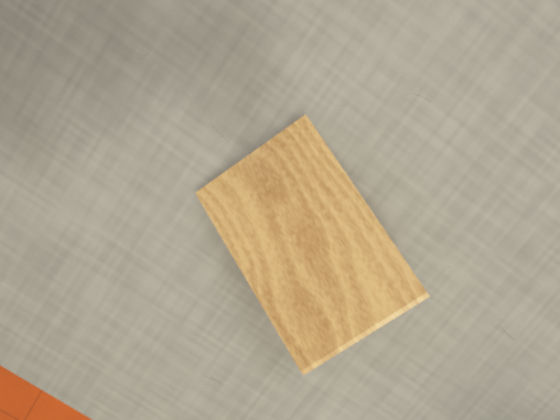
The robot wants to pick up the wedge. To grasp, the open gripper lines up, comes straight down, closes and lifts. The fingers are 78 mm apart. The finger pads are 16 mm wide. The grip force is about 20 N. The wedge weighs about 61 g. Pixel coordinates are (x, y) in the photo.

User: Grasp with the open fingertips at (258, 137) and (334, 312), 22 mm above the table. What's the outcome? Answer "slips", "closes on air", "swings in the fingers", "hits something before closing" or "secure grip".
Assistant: hits something before closing
